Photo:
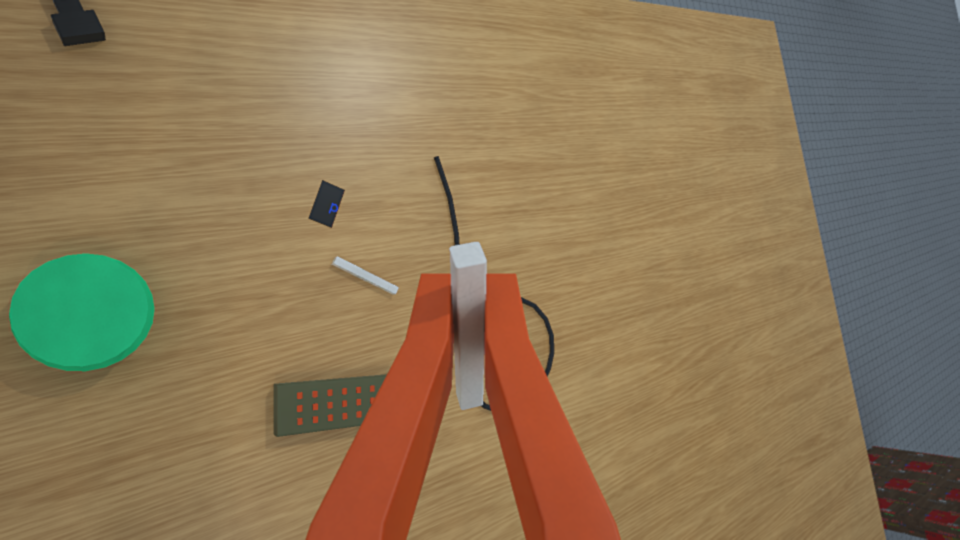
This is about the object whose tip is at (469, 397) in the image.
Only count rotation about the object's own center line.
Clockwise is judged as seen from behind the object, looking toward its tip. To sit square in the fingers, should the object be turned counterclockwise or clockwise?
clockwise
